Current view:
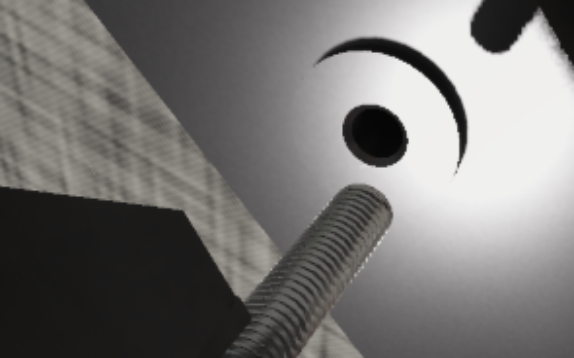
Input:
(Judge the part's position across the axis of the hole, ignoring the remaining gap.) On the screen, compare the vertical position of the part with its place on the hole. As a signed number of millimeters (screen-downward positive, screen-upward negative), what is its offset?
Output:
-2.0 mm
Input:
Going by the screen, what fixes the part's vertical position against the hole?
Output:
Bring it lower
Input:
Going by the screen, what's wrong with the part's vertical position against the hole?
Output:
It's high
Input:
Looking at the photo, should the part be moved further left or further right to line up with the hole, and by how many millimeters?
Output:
Further left, 7.5 mm
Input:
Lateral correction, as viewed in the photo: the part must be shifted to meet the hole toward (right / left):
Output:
Left
